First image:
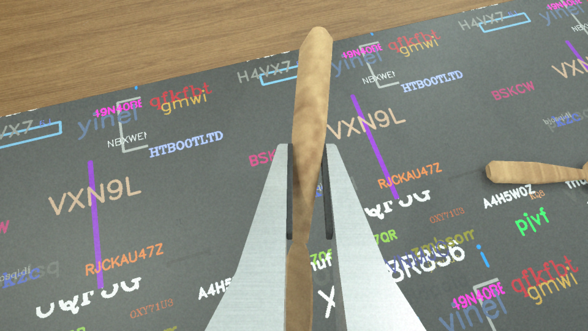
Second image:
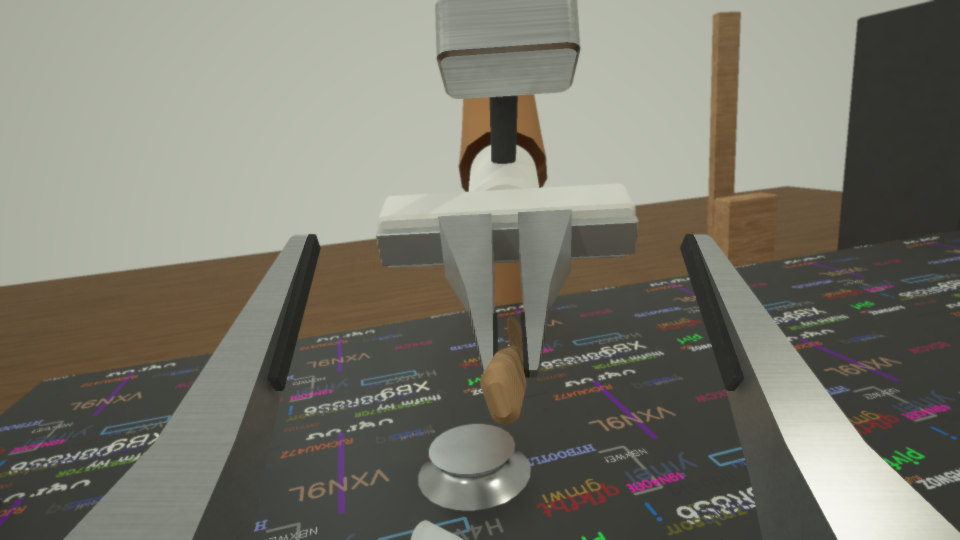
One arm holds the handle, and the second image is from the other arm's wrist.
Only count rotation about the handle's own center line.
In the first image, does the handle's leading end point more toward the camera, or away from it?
Away

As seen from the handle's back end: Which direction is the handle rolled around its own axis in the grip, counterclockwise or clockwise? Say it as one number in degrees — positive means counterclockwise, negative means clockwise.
-17
